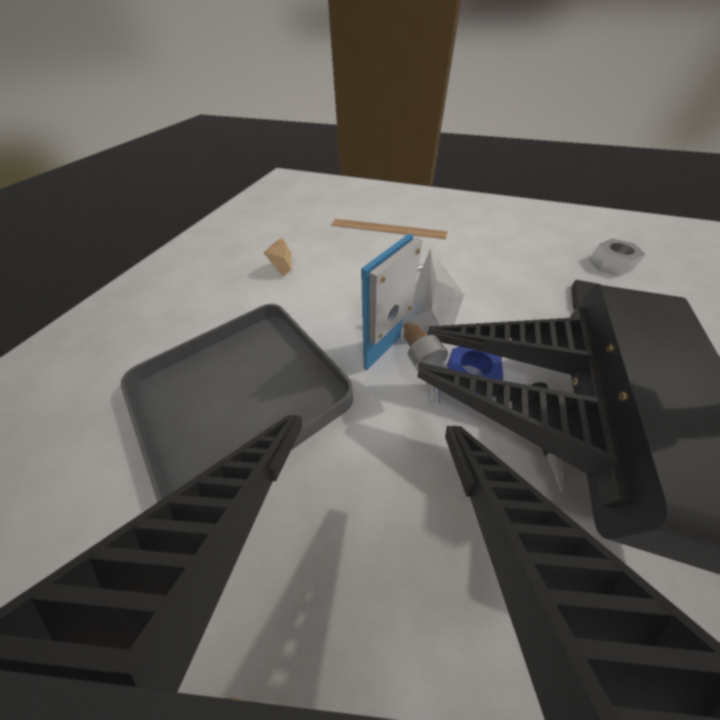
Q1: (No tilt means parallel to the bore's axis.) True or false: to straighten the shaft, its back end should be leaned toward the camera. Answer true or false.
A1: false
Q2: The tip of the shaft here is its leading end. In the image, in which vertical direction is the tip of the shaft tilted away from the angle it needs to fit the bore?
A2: Up
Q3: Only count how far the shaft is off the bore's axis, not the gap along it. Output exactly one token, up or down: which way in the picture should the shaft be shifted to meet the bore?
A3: up
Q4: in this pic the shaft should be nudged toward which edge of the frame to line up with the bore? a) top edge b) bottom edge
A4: a
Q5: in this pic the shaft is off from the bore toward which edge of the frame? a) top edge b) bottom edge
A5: b
